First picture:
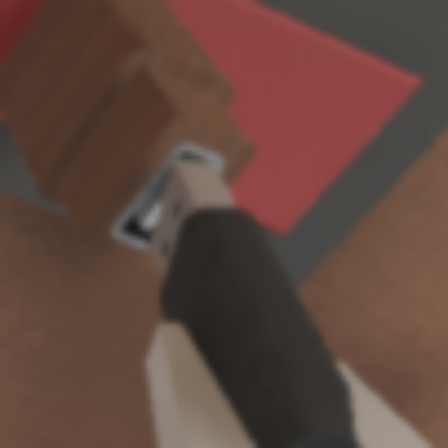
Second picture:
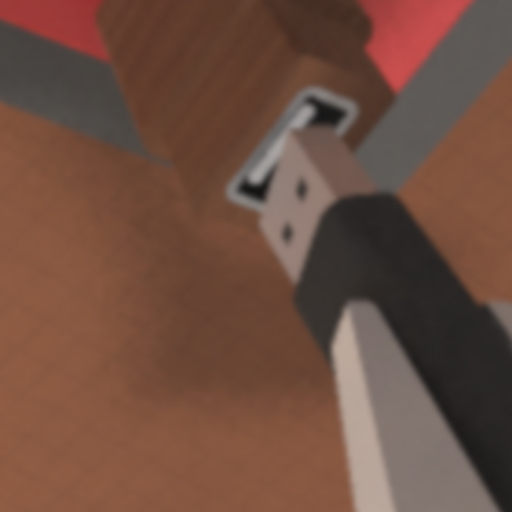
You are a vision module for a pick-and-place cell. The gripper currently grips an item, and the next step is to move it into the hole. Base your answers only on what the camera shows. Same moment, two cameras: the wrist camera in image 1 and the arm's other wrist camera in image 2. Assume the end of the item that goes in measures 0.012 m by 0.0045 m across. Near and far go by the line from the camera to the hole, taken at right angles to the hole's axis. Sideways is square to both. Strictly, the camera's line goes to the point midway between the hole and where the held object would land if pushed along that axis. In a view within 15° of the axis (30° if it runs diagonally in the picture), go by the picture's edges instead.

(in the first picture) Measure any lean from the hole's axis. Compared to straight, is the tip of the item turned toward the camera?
No
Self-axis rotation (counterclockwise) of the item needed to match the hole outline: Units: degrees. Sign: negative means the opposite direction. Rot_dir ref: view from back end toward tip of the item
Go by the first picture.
-23
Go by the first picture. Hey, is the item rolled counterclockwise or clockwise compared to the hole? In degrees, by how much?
Counterclockwise, 23 degrees
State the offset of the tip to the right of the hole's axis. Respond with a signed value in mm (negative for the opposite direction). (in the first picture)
0.8
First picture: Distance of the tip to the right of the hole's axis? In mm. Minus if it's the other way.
0.8
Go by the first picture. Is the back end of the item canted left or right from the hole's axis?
Left
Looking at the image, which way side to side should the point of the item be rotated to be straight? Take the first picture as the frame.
Left
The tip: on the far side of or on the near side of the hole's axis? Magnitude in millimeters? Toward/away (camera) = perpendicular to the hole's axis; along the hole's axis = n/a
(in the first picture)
Near side, 0.4 mm
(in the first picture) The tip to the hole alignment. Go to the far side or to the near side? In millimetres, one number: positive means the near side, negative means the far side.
-0.4
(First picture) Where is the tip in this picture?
(179, 206)
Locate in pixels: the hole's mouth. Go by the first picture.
(166, 198)
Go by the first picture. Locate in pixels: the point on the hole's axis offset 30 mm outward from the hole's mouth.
(263, 359)
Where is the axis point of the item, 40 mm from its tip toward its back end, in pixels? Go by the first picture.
(282, 425)
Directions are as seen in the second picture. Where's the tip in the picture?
(293, 175)
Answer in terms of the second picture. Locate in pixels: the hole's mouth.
(290, 152)
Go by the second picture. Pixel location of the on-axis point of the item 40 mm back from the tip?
(492, 475)
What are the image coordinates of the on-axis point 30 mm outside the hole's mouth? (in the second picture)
(394, 344)
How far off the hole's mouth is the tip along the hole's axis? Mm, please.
3.0 mm
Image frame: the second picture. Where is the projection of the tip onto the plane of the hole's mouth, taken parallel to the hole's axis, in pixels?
(285, 159)
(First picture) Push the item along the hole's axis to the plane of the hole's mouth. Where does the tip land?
(171, 192)
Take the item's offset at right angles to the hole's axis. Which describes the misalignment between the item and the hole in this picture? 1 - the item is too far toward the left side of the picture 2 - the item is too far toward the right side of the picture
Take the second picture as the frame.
1
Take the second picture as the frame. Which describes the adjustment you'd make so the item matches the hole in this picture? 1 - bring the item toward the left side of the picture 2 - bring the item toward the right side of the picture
2
